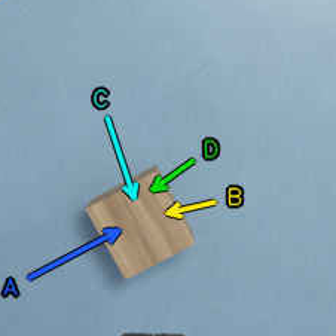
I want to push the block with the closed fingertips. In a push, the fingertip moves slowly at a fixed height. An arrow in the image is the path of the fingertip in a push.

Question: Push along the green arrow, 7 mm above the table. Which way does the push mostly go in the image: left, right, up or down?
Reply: left

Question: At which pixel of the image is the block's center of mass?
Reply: (141, 221)

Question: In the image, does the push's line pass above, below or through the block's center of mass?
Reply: Above it

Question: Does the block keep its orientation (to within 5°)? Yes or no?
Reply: No
